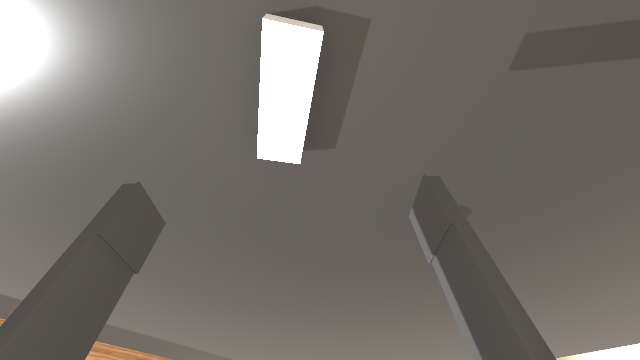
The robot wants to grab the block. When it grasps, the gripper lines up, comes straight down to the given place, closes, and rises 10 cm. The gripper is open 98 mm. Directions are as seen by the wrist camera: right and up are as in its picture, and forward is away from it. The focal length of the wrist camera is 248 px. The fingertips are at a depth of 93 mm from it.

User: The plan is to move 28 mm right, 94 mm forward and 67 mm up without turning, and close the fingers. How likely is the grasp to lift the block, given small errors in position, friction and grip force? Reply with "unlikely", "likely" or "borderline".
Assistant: unlikely

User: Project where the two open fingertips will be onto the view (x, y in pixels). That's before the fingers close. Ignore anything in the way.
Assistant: [276, 102] and [405, 100]

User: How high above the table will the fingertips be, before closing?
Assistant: 10 mm

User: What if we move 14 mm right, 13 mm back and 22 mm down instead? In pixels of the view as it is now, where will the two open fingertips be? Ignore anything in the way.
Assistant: [170, 276] and [472, 265]

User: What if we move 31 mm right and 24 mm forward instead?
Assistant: [255, 199] and [460, 193]

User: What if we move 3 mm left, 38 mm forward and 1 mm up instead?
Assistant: [196, 195] and [381, 190]

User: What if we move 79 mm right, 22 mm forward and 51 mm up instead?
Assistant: [357, 89] and [564, 86]

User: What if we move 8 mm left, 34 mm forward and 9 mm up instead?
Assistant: [182, 180] and [374, 175]

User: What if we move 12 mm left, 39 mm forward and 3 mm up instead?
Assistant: [180, 191] and [364, 186]

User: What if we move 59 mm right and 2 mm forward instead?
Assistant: [313, 203] and [563, 196]
